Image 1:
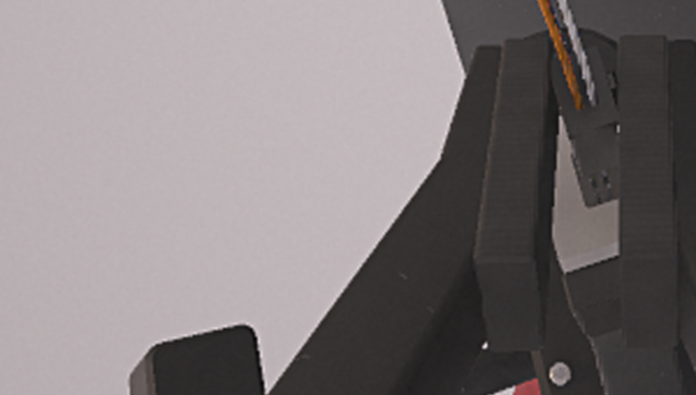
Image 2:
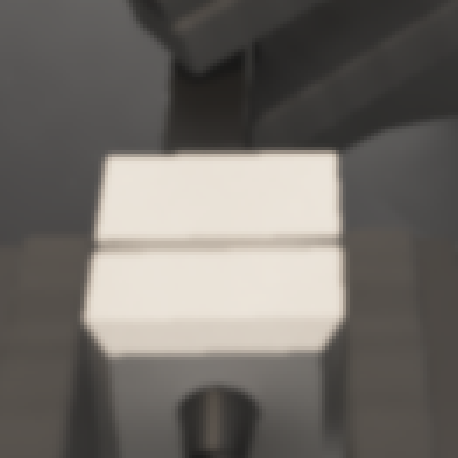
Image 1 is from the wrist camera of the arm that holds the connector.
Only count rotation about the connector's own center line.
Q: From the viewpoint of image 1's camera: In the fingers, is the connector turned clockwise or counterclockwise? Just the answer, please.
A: Counterclockwise

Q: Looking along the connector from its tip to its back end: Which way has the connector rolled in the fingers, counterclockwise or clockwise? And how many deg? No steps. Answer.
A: Clockwise, 16°

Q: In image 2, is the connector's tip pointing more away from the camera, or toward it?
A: Toward

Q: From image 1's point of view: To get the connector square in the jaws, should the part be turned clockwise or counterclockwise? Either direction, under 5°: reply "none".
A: Clockwise

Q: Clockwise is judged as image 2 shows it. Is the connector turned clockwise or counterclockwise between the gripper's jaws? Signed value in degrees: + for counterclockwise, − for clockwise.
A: -16

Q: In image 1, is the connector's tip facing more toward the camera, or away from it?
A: Away
